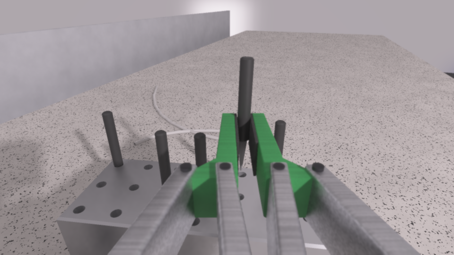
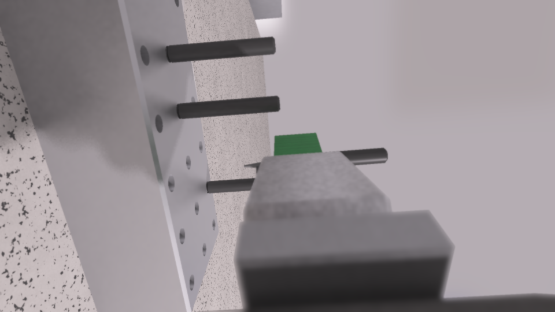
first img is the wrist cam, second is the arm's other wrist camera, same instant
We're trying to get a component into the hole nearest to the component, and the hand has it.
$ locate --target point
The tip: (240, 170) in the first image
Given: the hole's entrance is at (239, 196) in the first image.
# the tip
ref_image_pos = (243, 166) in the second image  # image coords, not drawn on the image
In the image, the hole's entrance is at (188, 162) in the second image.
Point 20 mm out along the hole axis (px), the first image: (239, 173)
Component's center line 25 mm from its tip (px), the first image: (242, 133)
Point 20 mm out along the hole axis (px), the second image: (227, 159)
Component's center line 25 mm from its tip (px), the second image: (295, 162)
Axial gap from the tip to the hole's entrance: 2.91 cm
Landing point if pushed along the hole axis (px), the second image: (184, 170)
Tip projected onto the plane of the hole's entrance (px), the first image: (239, 205)
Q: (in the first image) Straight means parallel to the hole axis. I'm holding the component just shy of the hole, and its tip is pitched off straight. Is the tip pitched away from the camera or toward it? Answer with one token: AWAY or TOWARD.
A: TOWARD
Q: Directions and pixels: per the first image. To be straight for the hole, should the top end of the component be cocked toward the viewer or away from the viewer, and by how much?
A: Toward the viewer, 4°
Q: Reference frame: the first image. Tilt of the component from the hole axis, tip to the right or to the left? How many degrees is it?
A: 1° left
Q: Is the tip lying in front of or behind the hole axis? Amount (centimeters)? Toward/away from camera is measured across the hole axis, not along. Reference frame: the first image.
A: 0.83 cm in front
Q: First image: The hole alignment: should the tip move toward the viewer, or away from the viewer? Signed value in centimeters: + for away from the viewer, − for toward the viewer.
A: 0.83
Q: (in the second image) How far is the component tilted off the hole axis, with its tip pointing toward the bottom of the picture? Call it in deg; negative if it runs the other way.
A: 0
